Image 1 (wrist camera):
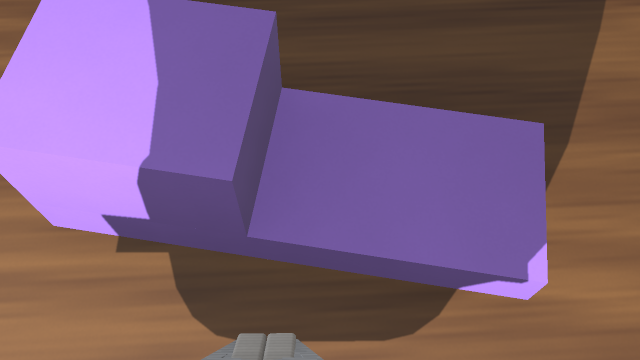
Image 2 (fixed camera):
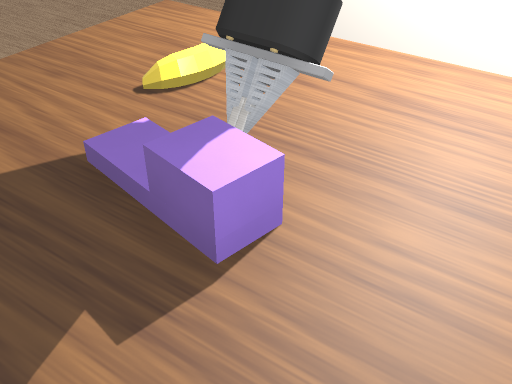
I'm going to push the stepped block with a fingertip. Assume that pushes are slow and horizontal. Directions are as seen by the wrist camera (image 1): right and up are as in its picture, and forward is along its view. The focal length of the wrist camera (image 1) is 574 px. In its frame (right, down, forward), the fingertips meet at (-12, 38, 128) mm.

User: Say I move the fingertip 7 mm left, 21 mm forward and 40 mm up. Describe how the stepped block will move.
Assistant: It slides along with almost no turn.

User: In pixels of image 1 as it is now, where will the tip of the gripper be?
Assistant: (246, 173)
